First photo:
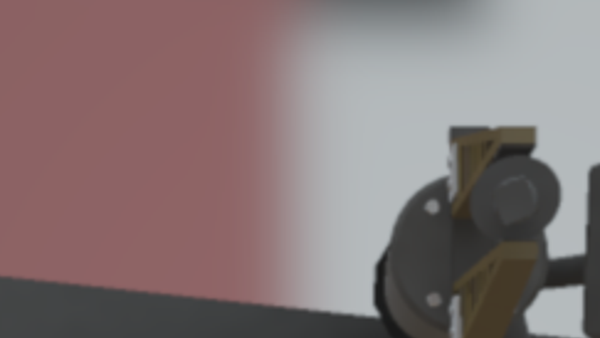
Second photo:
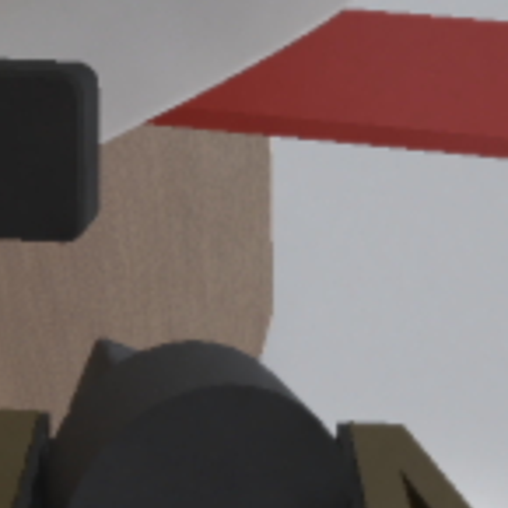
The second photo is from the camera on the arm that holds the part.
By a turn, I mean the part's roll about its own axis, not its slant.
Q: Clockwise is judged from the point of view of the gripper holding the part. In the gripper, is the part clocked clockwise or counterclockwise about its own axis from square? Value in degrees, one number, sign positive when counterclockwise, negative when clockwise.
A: -21
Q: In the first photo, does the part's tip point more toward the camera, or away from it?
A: Toward
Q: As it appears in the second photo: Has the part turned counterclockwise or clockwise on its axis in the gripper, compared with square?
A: Clockwise
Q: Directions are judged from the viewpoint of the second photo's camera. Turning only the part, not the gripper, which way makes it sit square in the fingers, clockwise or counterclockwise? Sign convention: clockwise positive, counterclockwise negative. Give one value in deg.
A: -21
